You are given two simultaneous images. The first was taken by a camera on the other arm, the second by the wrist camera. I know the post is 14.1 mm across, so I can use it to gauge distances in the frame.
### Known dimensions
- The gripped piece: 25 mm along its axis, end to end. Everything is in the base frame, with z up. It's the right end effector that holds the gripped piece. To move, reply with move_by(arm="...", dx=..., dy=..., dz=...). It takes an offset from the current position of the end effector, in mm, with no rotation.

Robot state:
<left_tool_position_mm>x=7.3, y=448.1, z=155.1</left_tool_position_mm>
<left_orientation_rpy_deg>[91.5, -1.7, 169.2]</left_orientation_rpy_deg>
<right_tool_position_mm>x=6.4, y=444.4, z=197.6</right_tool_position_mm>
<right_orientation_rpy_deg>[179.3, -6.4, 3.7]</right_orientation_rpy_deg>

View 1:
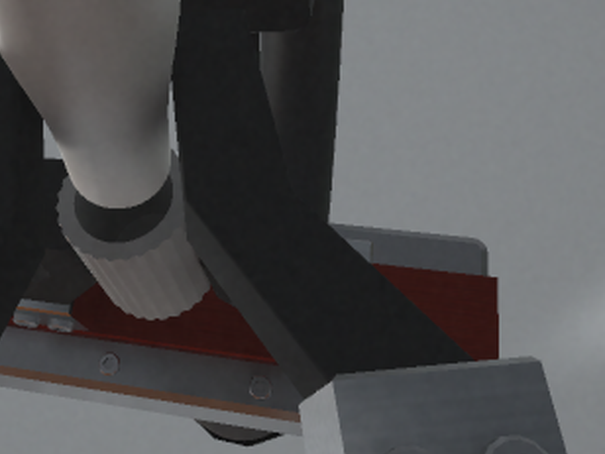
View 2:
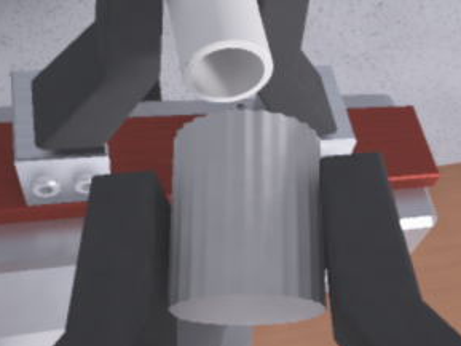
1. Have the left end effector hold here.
move_by(arm="left", dx=0.0, dy=0.0, dz=0.0)
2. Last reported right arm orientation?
[179.3, -6.4, 3.7]
